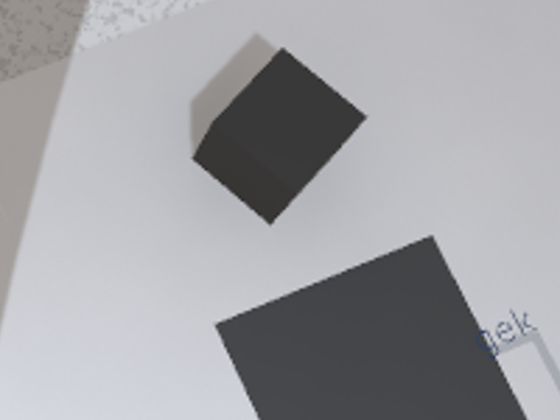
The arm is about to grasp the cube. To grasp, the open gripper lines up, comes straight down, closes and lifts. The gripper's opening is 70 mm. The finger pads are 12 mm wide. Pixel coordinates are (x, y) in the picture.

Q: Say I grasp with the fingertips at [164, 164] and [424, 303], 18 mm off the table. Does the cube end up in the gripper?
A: No.
